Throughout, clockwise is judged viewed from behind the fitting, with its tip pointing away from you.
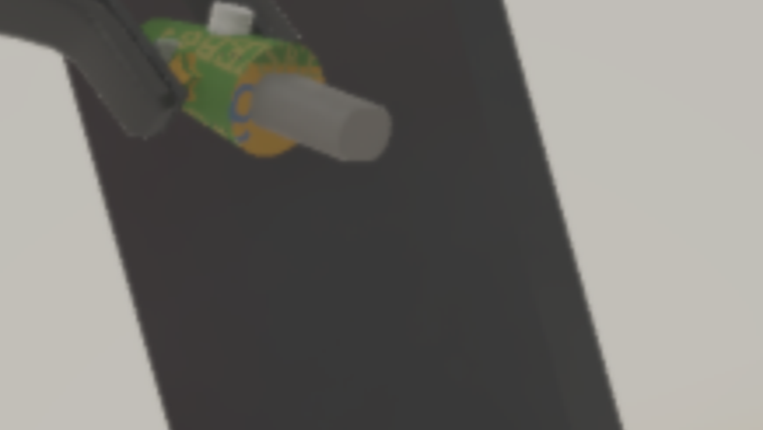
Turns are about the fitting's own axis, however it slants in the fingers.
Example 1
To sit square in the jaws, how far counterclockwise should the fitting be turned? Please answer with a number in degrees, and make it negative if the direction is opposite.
-19
